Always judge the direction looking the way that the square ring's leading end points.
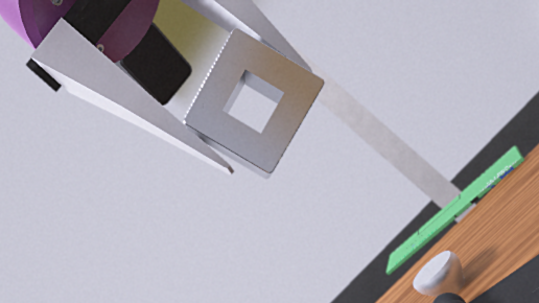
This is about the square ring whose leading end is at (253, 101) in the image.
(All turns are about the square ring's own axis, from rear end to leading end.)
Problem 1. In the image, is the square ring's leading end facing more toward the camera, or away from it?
Toward
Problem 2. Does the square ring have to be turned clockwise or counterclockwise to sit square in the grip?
Counterclockwise
